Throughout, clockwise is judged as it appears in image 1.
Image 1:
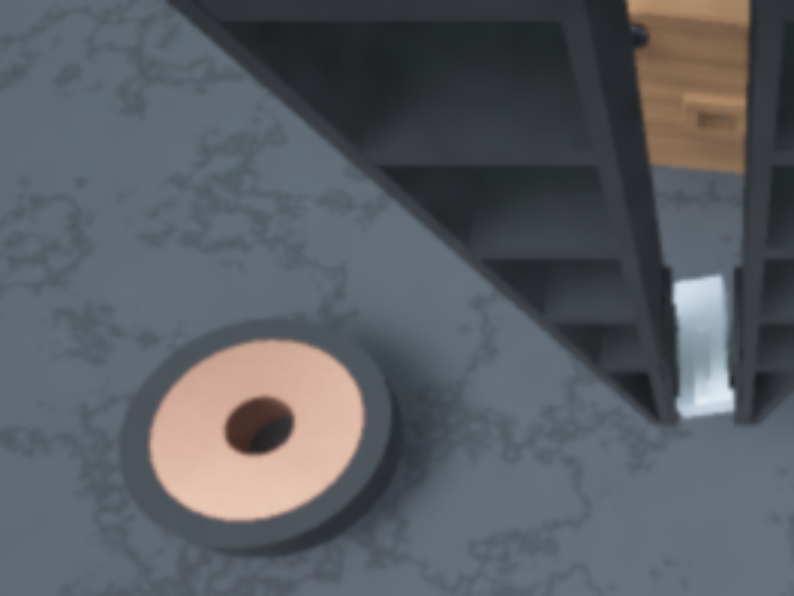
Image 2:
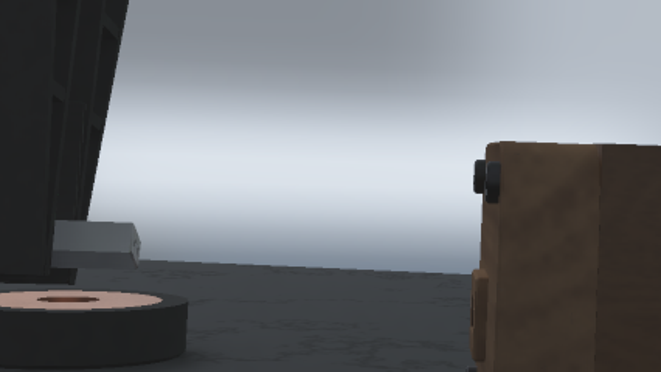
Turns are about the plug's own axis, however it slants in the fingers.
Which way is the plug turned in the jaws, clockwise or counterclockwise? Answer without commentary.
Counterclockwise

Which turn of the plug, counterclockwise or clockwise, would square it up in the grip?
Clockwise
